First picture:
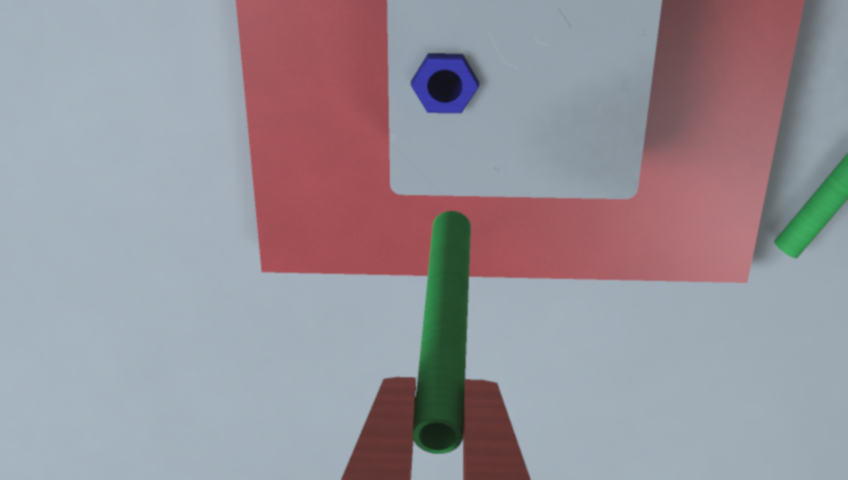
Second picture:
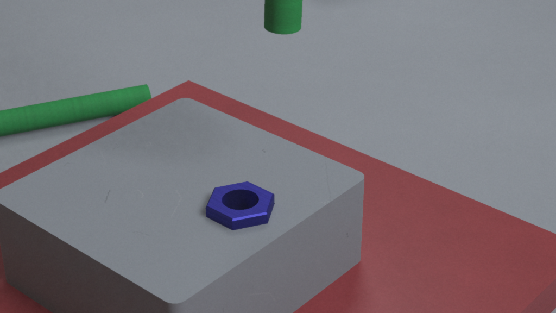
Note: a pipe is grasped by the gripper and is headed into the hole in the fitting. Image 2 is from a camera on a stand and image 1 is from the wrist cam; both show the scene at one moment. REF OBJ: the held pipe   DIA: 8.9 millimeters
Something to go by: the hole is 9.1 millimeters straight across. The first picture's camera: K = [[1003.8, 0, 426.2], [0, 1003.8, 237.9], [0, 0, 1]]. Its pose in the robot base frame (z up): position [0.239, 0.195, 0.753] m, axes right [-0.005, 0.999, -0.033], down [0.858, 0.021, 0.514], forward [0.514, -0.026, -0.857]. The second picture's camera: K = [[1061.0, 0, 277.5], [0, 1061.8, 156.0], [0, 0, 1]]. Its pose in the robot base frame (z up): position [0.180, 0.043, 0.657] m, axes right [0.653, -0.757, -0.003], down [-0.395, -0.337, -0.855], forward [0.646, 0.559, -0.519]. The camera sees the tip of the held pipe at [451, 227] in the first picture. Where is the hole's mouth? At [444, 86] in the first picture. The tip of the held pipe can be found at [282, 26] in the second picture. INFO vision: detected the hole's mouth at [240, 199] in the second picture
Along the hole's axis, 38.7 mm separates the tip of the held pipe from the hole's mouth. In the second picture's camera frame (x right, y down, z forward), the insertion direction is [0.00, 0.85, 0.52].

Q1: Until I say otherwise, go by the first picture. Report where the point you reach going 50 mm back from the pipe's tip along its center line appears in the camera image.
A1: [442, 366]
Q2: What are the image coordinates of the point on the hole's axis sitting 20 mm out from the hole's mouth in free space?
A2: [443, 118]
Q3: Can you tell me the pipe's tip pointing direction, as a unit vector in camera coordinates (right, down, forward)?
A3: [0.06, -0.54, 0.84]
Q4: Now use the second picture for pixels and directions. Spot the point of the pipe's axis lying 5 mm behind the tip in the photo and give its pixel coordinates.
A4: [283, 7]
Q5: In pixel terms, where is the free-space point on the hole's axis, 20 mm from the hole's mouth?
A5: [238, 128]
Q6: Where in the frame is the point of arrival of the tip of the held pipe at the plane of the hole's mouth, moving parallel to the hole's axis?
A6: [282, 165]
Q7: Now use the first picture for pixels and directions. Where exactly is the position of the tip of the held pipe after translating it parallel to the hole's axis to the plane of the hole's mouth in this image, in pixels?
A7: [453, 153]
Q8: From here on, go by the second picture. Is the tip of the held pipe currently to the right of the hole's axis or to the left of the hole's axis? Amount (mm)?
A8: right, 10.7 mm
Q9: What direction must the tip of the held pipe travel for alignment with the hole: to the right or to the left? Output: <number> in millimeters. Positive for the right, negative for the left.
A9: -10.7
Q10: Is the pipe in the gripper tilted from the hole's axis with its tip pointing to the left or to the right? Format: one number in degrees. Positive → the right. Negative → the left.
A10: -2.2
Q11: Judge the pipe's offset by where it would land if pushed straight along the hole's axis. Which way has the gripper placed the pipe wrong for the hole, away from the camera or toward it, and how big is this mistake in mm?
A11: Away from the camera, 15.8 mm.
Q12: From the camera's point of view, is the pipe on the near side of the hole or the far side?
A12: The far side.
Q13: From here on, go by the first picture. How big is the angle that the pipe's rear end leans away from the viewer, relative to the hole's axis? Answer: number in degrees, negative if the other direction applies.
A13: 1.7
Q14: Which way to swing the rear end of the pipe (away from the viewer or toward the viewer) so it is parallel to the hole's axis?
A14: toward
